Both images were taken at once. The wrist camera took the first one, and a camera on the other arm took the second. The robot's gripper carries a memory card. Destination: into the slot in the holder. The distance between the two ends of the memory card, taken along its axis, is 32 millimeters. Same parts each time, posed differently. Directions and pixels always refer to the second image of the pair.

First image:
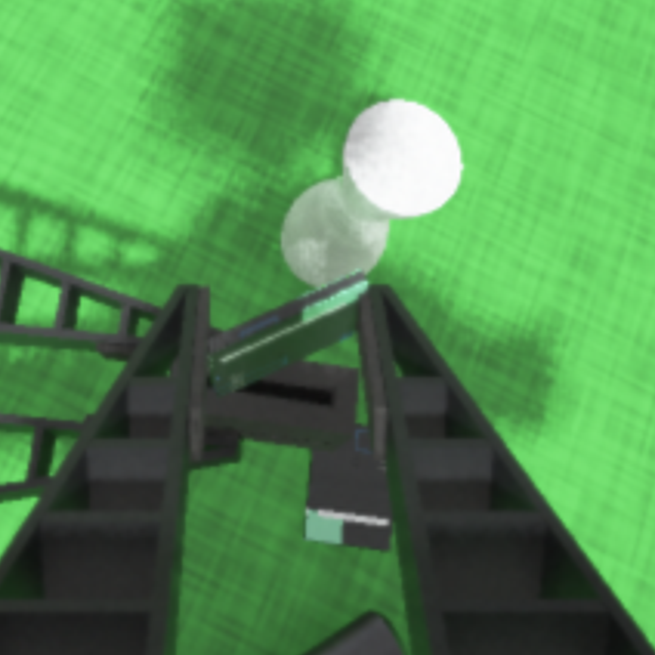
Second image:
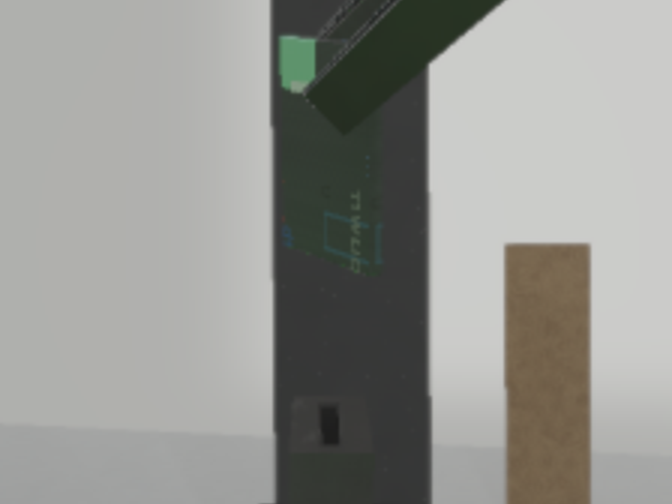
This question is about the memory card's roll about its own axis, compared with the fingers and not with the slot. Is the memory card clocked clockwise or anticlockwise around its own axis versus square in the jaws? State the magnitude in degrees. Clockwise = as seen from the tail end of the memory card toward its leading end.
24 degrees anticlockwise

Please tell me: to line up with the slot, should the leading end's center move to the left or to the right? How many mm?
0.0 mm

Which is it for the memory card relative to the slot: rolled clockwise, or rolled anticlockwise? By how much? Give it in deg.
31 degrees anticlockwise
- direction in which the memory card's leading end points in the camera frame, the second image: [0.01, 0.98, 0.22]

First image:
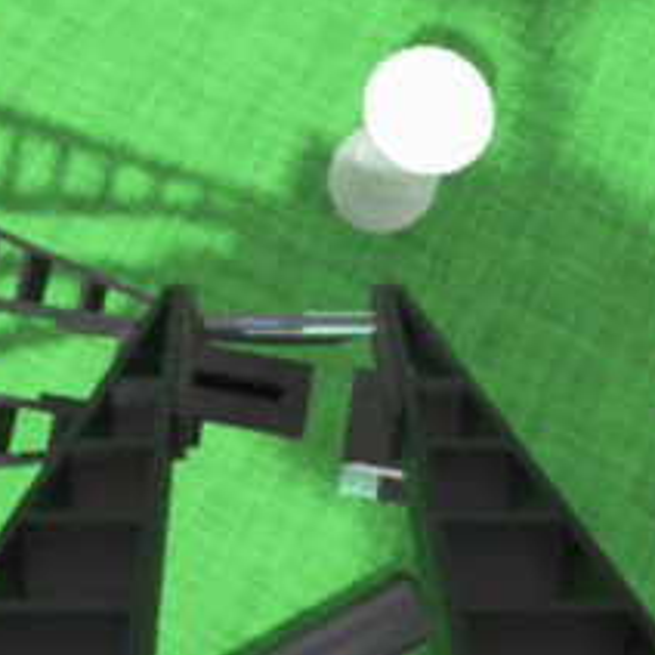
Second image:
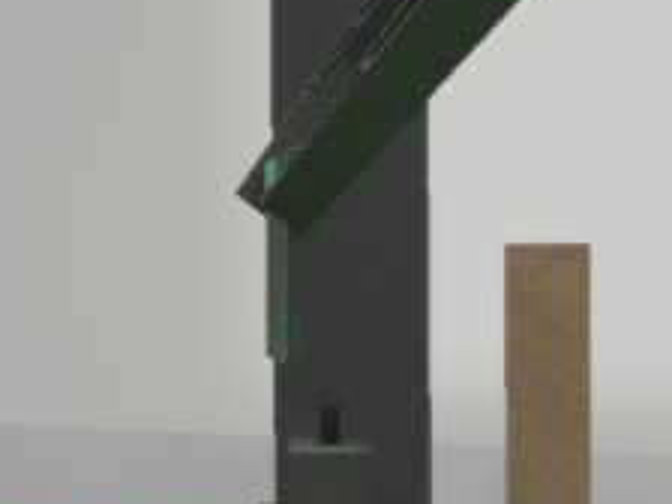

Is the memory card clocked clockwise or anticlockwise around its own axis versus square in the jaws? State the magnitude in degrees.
0 degrees

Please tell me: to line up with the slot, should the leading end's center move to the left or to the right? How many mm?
7.3 mm right

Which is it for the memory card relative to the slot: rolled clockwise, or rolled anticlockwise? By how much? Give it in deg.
11 degrees anticlockwise
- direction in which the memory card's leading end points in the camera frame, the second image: [-0.01, 1.00, -0.04]

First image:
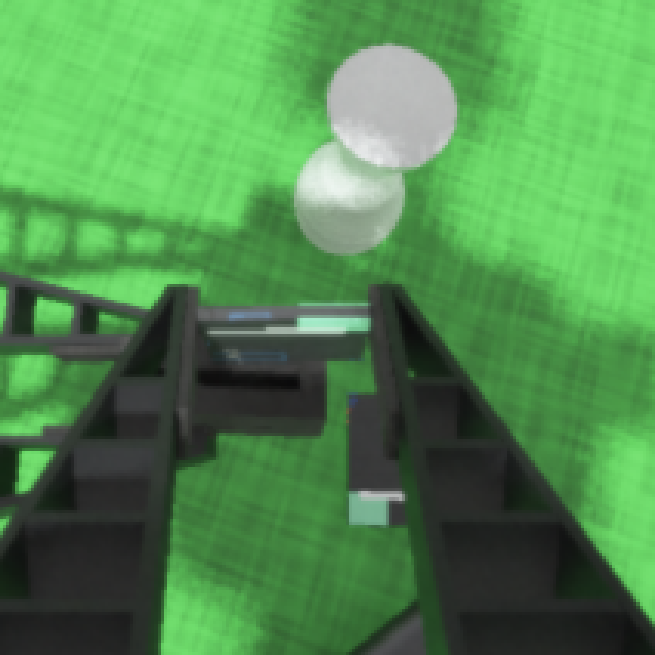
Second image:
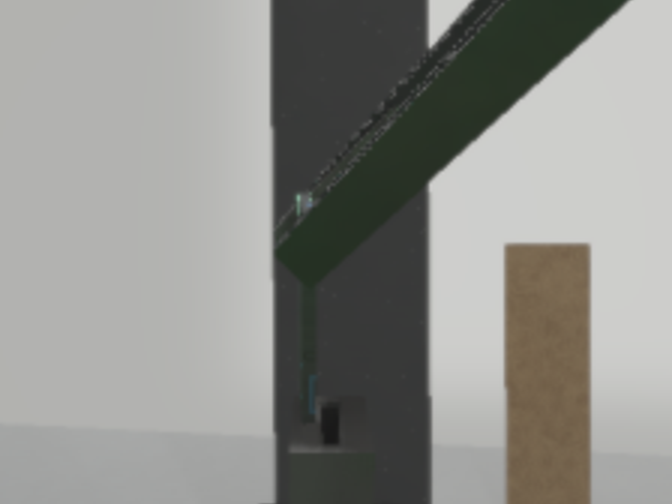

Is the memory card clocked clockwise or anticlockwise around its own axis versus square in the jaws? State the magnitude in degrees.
0 degrees

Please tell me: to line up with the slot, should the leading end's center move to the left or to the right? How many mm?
3.6 mm right

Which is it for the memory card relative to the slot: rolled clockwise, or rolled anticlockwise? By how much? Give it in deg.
2 degrees anticlockwise
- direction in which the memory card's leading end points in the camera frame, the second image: [0.00, 0.99, 0.14]

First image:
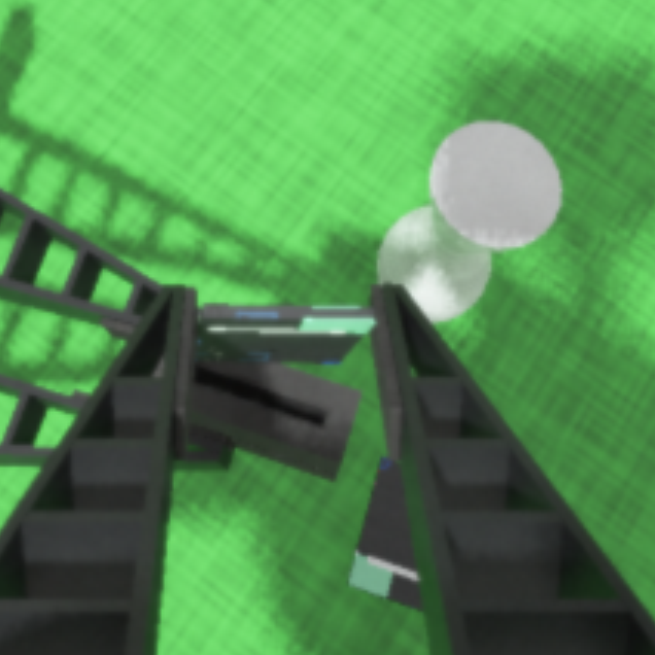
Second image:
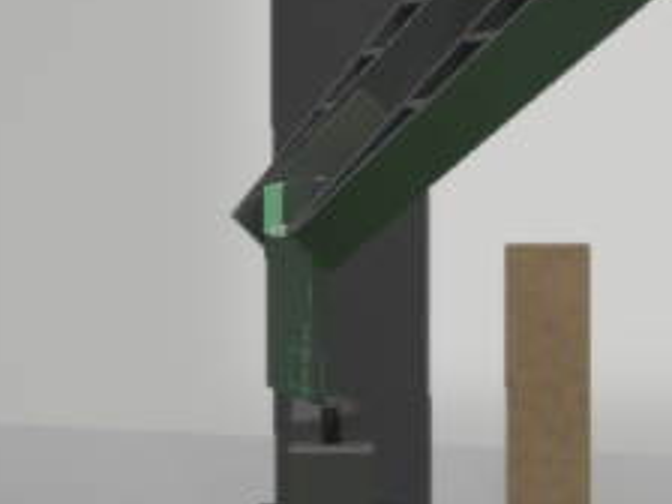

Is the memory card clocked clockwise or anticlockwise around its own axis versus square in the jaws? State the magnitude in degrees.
0 degrees

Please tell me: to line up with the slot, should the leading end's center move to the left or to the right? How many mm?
5.3 mm right

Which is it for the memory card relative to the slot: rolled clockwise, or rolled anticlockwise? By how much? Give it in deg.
19 degrees anticlockwise
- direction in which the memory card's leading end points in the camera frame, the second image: [0.01, 1.00, 0.00]

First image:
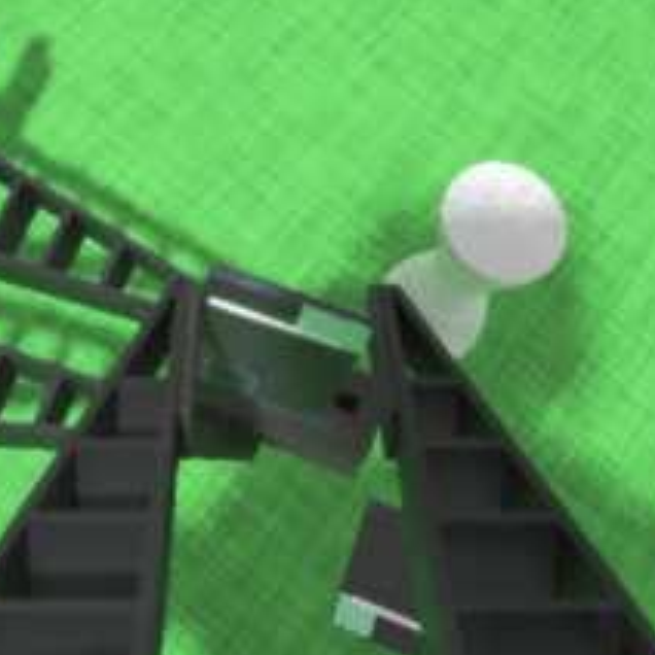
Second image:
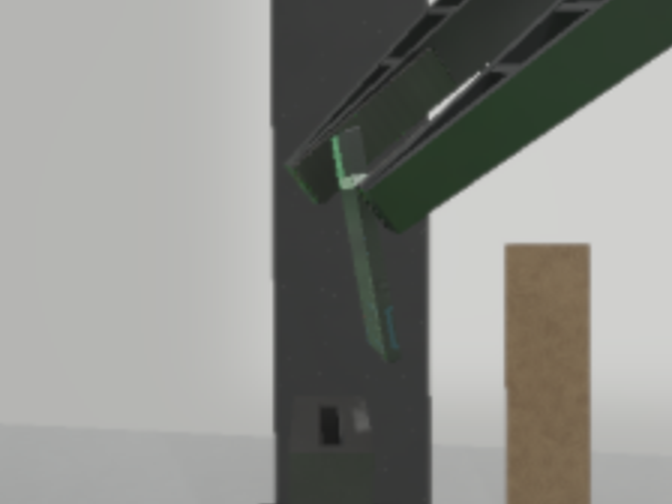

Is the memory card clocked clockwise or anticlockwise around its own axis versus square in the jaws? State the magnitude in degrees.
16 degrees clockwise

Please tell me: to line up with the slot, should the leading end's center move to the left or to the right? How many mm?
7.9 mm left

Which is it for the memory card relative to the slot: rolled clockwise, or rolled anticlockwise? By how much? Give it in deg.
4 degrees anticlockwise
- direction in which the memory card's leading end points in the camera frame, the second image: [0.18, 0.98, 0.04]
